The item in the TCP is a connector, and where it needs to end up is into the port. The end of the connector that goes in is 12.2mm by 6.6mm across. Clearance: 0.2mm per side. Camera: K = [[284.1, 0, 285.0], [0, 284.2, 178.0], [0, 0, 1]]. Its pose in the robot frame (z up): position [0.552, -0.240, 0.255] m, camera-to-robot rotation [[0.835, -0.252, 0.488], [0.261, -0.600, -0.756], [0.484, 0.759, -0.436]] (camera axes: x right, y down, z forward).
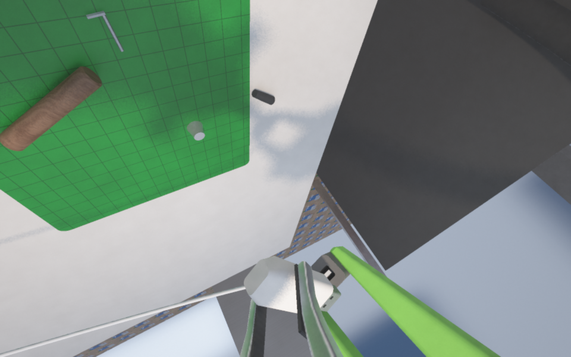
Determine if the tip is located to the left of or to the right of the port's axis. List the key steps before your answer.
Tip at [330, 298], port at [323, 277]
Gap along the axis ≈ 10.7 mm
Pushed straight in, it lands at [335, 293]
Its miss has a component of 11.7 px to the right
Scale that way ≈ 1.81 px/mm
Offset = 11.7 / 1.81 = 6.5 mm
So: right
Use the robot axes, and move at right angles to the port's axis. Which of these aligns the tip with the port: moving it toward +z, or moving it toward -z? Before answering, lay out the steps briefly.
Move to the right ≈ -6.5 mm, along [0.58, 0.57, 0.58]
Move toward the bottom of the picture ≈ -7.6 mm, along [-0.31, -0.50, 0.81]
z: -6.5 × 0.58 + -7.6 × 0.81 = -9.9 mm
So: -z
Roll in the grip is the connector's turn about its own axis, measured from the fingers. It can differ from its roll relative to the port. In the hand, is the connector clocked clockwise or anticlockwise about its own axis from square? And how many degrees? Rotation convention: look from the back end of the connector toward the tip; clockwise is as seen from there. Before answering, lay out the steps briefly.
Across its tip, its midline runs from [323, 307] to [338, 289]
Square in the fingers, that would run from [321, 304] to [339, 291]
So it's rolled about 13° anticlockwise
So: anticlockwise, 13 degrees
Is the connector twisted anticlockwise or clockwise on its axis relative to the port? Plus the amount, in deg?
anticlockwise, 4 degrees
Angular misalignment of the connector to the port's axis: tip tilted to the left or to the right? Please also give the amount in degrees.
right, 20 degrees
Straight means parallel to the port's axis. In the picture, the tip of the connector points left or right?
right
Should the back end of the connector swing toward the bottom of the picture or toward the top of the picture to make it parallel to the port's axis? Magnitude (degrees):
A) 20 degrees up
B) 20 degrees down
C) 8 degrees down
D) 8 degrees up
B
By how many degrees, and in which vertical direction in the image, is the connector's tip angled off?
20° down
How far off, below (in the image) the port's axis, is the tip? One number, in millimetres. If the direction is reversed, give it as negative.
7.6
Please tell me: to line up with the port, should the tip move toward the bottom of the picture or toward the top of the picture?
up
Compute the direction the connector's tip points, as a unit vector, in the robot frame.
[0.75, -0.55, 0.37]
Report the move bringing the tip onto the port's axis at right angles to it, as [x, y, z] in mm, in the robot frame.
[-1.4, 0.1, -9.9]
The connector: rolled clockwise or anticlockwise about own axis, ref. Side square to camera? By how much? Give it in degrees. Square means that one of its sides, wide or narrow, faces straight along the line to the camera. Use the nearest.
clockwise, 34 degrees
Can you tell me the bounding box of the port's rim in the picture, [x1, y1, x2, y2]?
[311, 264, 336, 290]
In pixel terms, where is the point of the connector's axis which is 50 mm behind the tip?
[259, 277]
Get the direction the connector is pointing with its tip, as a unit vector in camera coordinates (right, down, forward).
[0.66, 0.42, 0.62]
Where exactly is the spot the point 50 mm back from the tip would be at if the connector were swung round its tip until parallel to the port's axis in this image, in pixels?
[293, 336]
